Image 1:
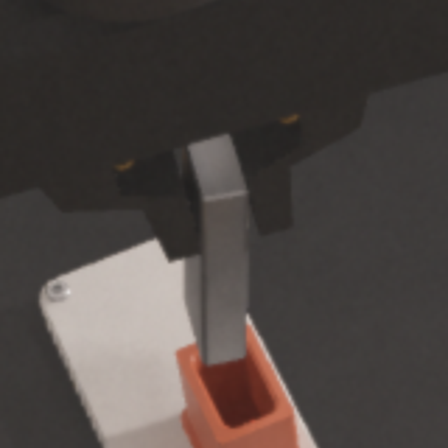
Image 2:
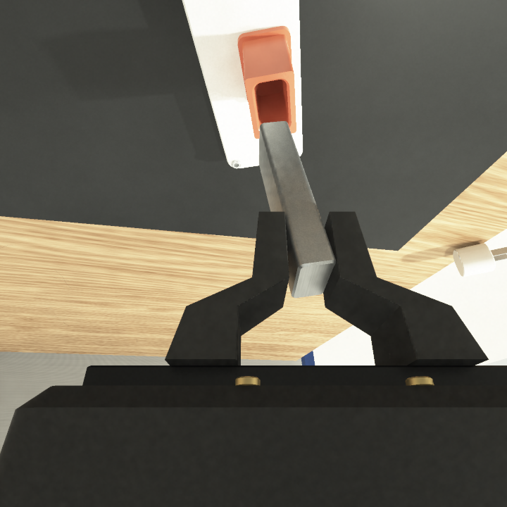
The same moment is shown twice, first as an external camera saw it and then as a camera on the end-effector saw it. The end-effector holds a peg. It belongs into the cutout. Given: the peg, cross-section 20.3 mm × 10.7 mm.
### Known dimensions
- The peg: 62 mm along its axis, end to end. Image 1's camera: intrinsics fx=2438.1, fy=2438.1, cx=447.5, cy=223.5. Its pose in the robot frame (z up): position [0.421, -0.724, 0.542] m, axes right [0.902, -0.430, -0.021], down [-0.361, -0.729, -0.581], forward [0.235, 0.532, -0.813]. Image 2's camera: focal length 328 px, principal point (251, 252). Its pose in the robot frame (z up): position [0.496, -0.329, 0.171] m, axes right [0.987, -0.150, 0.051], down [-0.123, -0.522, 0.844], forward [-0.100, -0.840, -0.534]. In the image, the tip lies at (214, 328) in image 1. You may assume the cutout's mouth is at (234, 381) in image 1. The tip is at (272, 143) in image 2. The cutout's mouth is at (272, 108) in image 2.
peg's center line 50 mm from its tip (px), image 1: (214, 194)
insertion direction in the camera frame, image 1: [0.02, 0.58, 0.81]
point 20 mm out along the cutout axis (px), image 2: (276, 138)
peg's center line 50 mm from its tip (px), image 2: (302, 248)
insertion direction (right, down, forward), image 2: [-0.05, -0.84, 0.53]
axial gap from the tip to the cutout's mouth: 24 mm
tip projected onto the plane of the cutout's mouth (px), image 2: (267, 107)
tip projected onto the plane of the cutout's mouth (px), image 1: (224, 382)
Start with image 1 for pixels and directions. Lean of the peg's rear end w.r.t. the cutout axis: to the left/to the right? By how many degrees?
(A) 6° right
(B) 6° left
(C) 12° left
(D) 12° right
A
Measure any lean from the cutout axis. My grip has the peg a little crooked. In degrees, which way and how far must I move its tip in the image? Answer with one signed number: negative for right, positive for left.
-6°
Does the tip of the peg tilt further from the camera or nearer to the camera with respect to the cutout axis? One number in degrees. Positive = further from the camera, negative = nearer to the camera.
-1
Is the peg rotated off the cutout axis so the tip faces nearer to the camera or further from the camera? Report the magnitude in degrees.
nearer, 1°
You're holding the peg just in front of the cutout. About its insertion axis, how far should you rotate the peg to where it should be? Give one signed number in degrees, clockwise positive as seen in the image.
-9°
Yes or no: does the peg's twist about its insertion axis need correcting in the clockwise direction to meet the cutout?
No
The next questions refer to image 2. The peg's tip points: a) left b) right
a
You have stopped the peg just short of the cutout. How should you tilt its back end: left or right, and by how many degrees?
Left, 6°
